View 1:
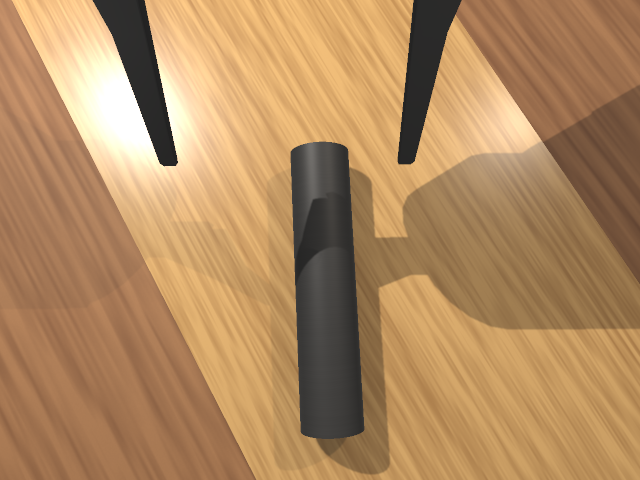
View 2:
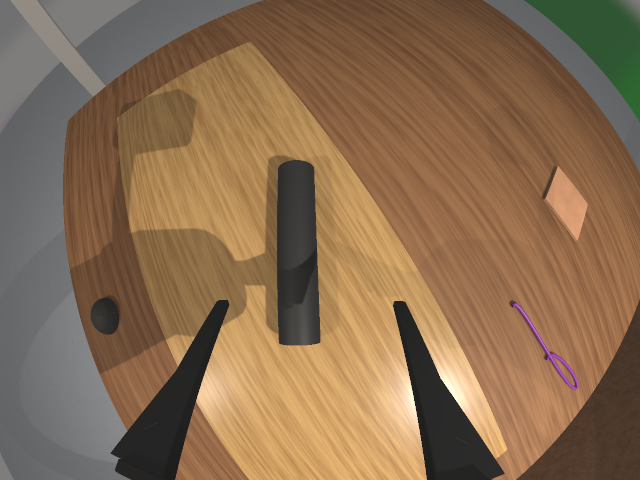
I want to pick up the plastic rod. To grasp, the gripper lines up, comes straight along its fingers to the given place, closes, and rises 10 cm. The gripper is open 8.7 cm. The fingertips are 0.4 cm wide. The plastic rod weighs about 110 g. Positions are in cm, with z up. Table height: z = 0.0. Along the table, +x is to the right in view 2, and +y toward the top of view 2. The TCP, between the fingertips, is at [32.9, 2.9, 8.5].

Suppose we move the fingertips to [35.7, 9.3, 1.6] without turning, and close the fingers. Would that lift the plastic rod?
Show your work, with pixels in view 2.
Open fingertips: [296, 225] and [401, 224]
Their height above the table: 1.6 cm
Way in: a finger hits the plastic rod at [292, 242].
Answer: No.
